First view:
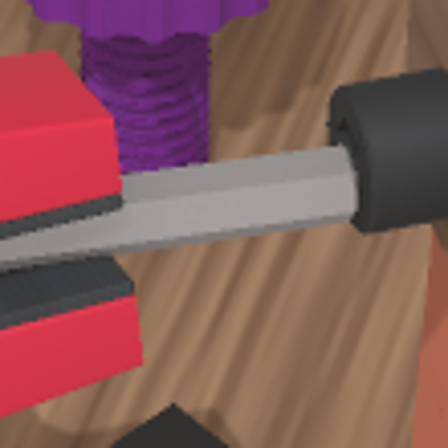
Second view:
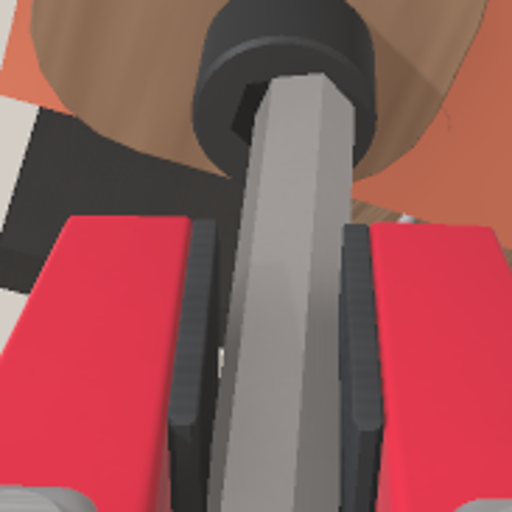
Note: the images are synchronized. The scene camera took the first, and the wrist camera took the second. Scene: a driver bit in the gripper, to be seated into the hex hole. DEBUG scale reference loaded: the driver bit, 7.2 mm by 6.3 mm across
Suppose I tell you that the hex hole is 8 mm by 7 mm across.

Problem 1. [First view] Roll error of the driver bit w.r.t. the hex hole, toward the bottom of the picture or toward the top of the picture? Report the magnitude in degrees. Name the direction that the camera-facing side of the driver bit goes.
2 degrees down
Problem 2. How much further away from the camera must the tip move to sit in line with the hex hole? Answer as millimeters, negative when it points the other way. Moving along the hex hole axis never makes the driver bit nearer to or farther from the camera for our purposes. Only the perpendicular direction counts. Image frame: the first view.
0.5
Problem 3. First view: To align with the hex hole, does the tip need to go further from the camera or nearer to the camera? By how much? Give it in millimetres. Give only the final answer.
0.5 mm further
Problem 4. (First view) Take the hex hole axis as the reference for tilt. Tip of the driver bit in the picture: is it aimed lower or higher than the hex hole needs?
lower
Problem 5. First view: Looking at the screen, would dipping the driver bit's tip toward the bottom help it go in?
No
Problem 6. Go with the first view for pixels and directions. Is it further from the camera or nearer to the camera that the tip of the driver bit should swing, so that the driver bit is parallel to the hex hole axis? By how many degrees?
3 degrees further
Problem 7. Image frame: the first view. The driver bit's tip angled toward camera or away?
toward
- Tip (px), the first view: (350, 183)
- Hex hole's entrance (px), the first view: (348, 161)
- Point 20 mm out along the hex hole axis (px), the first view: (133, 201)
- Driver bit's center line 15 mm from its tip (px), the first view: (186, 205)
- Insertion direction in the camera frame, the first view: [0.96, -0.20, 0.18]
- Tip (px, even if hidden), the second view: (304, 108)
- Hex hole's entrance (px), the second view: (283, 120)
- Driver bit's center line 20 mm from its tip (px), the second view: (288, 295)
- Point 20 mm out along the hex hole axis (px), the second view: (270, 290)
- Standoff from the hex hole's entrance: 0.4 mm
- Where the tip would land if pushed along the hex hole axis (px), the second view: (305, 105)
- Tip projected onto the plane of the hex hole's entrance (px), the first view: (354, 182)
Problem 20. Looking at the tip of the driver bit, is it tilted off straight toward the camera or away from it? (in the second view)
Toward
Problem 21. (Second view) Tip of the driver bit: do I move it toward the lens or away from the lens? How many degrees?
Away from the lens, 4°
